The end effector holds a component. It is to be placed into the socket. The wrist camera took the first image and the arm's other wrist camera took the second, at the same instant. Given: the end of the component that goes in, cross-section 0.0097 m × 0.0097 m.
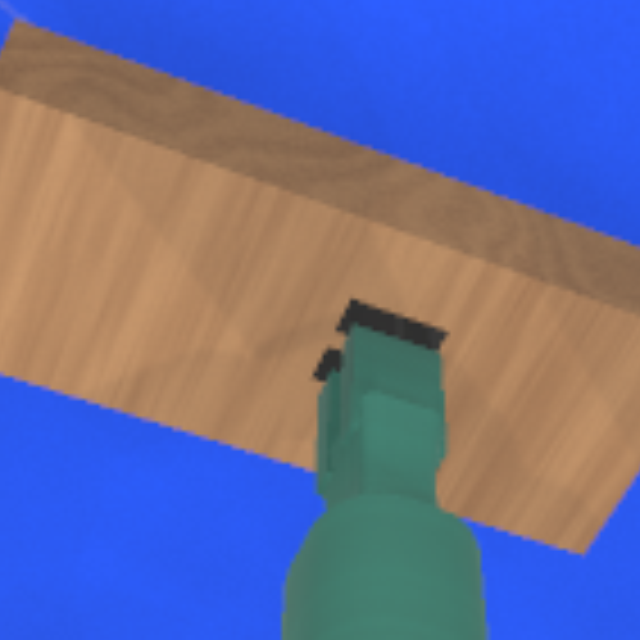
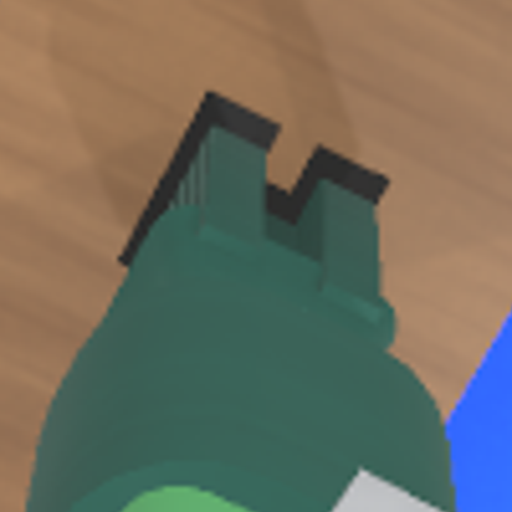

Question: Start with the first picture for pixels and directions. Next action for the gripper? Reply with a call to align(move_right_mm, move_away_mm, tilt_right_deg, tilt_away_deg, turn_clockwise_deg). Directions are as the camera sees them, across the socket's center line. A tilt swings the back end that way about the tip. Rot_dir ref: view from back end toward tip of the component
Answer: align(0.1, 0.0, 0, 0, 0)
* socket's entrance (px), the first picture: (379, 355)
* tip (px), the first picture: (379, 371)
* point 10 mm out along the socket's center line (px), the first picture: (380, 413)
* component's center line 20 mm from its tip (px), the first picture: (380, 500)
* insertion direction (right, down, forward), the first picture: [-0.01, -0.56, 0.83]
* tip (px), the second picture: (253, 238)
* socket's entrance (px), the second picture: (253, 220)
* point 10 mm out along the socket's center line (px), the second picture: (250, 285)
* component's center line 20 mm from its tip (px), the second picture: (247, 380)
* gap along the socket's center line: 3.0 mm
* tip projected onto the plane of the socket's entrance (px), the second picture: (253, 220)
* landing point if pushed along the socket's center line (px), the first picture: (379, 354)
